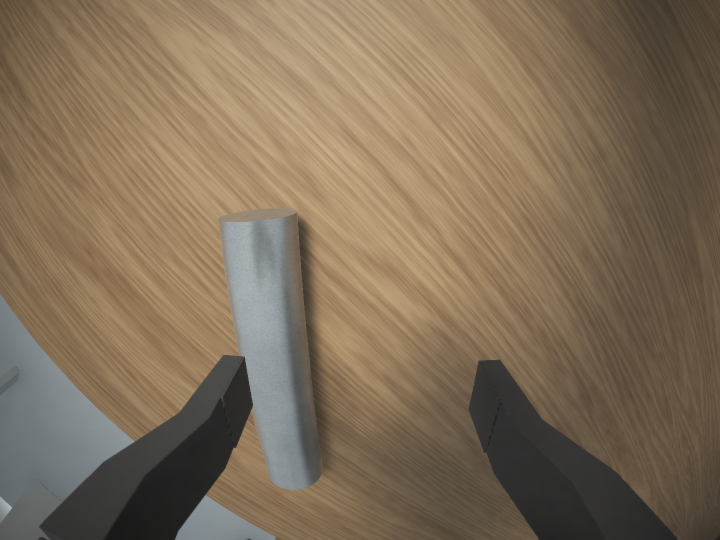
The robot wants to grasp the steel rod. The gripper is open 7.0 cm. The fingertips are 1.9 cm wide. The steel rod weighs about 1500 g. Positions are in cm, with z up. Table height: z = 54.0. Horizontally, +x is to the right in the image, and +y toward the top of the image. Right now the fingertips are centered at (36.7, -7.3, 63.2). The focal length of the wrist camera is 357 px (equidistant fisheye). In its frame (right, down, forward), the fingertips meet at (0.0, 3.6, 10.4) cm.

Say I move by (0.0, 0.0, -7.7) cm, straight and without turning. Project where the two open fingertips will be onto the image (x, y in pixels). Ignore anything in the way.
(293, 291) and (432, 293)

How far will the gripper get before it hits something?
About 5.7 cm
